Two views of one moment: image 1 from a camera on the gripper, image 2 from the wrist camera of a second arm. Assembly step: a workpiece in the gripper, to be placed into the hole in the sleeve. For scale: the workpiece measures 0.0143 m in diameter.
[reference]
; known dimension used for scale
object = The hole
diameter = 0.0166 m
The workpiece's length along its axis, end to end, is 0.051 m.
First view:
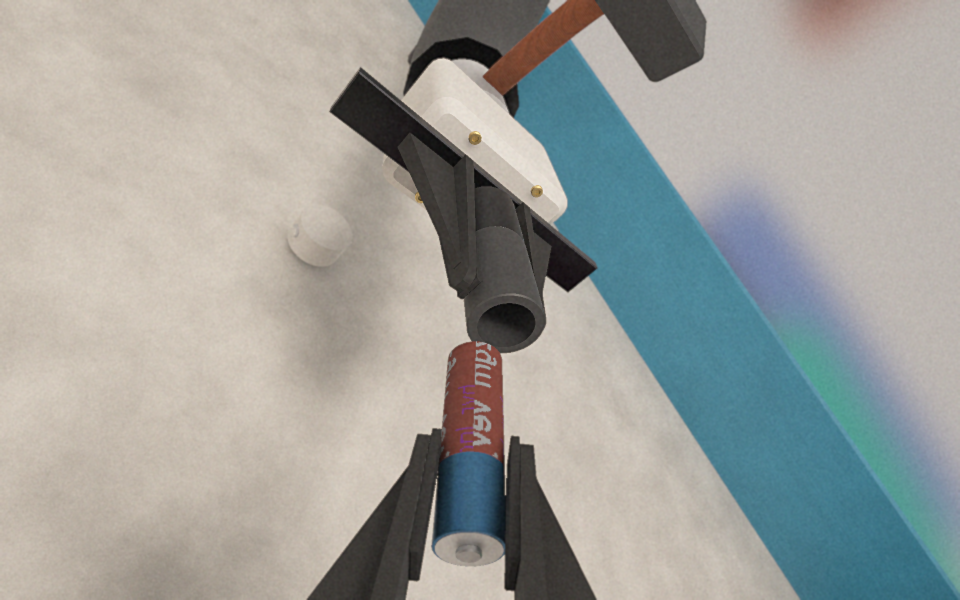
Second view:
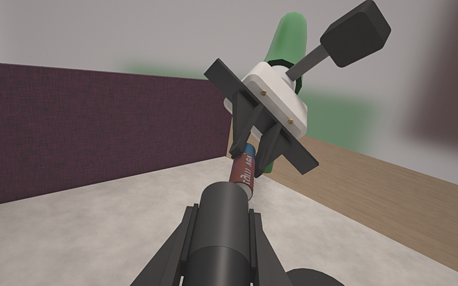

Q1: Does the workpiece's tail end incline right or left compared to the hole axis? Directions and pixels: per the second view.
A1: Right
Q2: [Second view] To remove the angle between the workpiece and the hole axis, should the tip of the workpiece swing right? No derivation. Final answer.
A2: Yes
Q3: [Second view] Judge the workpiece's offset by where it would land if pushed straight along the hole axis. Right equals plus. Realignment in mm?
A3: -7.5 mm
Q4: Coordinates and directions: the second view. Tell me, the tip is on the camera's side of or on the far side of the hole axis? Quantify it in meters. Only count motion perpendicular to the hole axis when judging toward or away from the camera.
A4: 0.0066 m to the far side
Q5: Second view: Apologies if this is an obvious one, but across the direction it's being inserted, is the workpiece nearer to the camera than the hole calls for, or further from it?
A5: further
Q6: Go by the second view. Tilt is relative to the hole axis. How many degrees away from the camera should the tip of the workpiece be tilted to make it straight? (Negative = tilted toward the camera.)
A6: 4°
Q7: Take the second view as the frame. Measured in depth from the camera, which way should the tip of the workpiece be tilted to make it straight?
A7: Away from the camera
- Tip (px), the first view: (475, 360)
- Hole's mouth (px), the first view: (506, 325)
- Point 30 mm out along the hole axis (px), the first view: (522, 409)
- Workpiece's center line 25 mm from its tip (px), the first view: (472, 439)
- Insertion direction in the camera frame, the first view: [-0.09, -0.63, 0.78]
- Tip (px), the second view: (239, 192)
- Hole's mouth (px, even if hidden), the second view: (224, 199)
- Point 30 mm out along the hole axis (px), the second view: (227, 164)
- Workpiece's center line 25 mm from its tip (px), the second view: (243, 169)
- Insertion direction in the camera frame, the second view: [-0.05, 0.49, -0.87]
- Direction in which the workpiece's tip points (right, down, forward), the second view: [-0.12, 0.42, -0.90]
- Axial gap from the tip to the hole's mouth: 0.0134 m
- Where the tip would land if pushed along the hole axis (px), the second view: (239, 210)
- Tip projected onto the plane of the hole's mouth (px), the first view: (471, 326)
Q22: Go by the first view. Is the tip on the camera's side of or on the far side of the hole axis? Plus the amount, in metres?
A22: 0.0019 m to the camera's side
